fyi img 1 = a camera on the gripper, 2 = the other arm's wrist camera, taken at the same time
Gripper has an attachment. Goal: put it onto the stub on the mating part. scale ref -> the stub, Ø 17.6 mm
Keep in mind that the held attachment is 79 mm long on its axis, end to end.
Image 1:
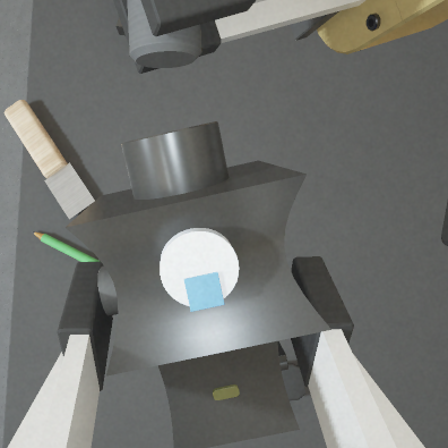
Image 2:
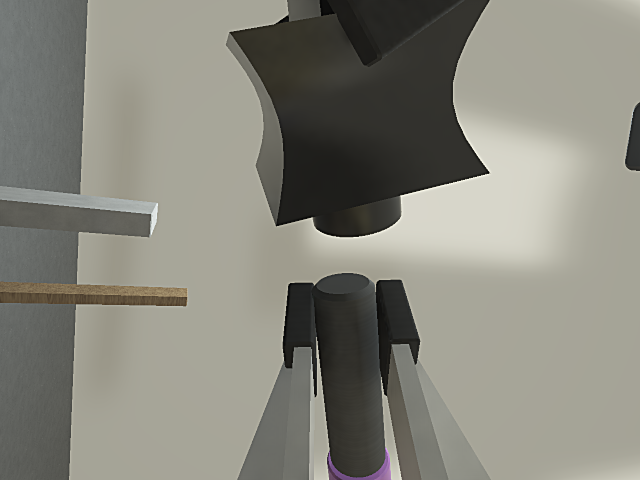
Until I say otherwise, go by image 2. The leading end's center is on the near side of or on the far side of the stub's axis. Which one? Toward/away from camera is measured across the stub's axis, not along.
far side
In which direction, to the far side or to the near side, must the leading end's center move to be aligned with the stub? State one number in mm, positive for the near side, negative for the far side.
1.2
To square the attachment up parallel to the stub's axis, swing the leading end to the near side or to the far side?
near side
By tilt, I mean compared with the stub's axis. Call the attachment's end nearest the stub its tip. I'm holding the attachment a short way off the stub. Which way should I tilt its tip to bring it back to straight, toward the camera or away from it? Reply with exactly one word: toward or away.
toward
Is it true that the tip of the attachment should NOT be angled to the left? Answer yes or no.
no
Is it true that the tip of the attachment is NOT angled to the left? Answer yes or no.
yes
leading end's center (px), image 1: [169, 132]
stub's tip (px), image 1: [165, 60]
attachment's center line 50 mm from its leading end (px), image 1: [211, 326]
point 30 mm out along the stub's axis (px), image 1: [170, 184]
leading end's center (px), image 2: [357, 217]
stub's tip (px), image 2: [342, 282]
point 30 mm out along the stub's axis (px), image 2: [333, 173]
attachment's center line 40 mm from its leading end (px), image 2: [335, 50]
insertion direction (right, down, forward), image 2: [0.10, 0.96, 0.27]
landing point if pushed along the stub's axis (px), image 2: [361, 279]
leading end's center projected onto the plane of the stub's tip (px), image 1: [166, 53]
